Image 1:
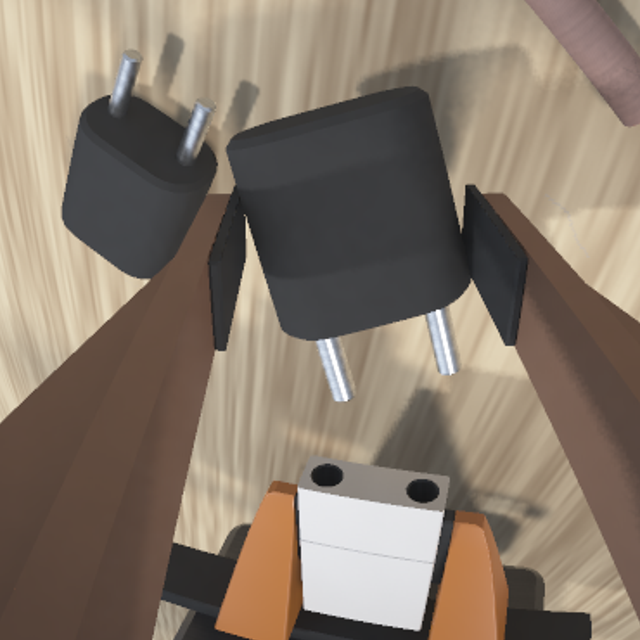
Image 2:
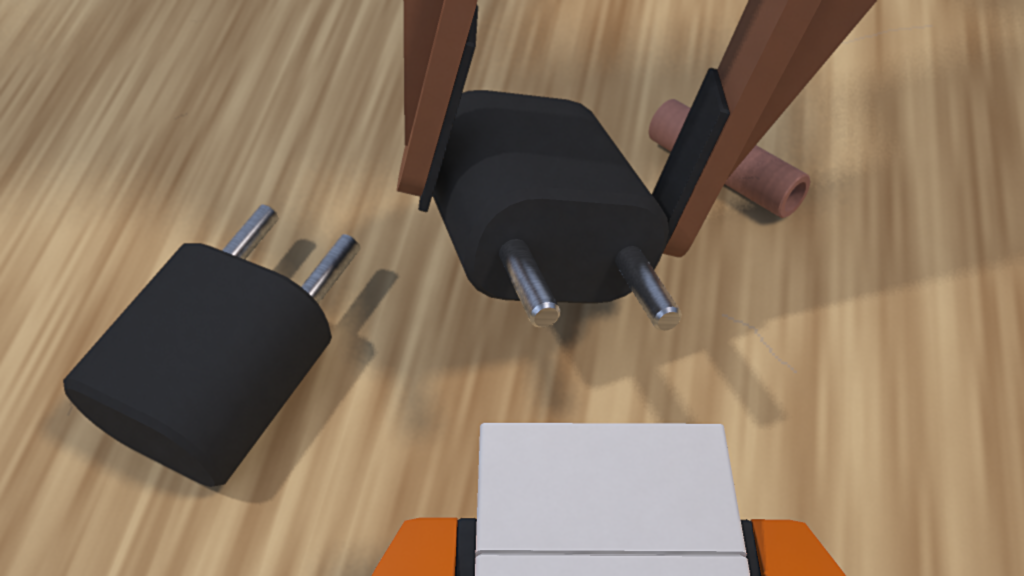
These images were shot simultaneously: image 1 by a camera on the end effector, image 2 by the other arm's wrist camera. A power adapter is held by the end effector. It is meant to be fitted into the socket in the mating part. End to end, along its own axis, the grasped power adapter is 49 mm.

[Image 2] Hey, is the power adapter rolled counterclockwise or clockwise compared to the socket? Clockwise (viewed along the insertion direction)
Counterclockwise

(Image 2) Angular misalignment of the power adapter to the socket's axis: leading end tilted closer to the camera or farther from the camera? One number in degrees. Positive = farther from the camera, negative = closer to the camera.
-4

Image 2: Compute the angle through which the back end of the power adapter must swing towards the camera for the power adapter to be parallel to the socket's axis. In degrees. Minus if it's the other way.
4

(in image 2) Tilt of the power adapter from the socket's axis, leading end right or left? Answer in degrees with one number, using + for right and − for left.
17

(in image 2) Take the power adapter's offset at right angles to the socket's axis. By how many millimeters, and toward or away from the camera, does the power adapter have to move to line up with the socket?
2.8 mm toward the camera.

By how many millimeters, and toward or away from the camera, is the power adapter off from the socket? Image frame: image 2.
2.8 mm away from the camera.

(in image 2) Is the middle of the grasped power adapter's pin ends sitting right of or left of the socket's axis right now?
Right

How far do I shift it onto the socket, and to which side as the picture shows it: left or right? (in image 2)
2.4 mm to the left
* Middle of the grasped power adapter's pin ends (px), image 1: x=397, y=384
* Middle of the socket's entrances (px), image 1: x=374, y=483
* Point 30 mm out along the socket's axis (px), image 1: x=381, y=365
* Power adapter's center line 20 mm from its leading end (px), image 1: x=370, y=283
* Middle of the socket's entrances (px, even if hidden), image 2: x=600, y=448
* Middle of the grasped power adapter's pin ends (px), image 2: x=608, y=319
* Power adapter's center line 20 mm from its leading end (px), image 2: x=563, y=238
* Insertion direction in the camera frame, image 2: [-0.01, 0.69, -0.72]
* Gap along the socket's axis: 24.4 mm
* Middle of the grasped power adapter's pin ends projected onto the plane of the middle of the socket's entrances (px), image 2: x=620, y=461
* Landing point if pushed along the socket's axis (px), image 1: x=390, y=476

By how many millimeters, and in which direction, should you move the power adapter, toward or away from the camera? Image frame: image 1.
2.1 mm toward the camera
